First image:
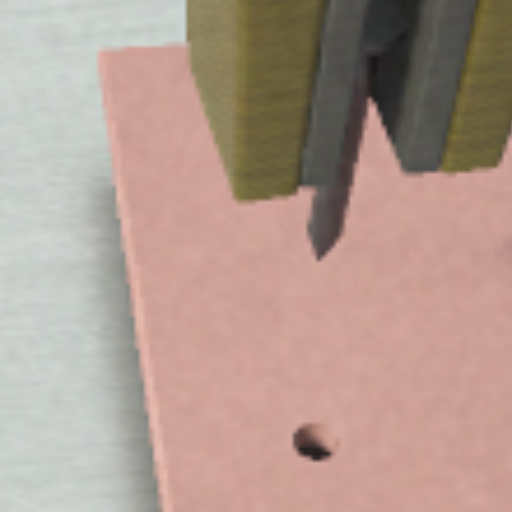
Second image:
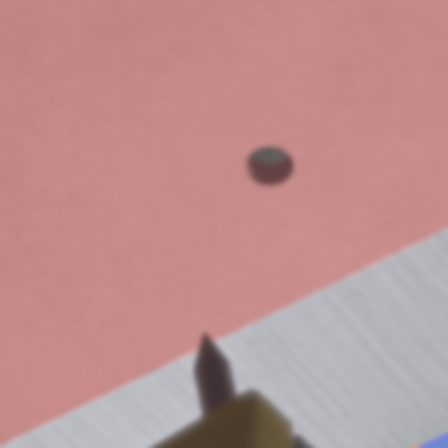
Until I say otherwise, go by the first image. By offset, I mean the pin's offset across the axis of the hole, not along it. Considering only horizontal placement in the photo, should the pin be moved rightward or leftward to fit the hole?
It should be moved rightward.
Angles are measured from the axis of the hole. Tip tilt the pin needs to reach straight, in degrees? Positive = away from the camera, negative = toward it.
-8.8°
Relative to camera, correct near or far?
Near
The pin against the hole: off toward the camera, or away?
away
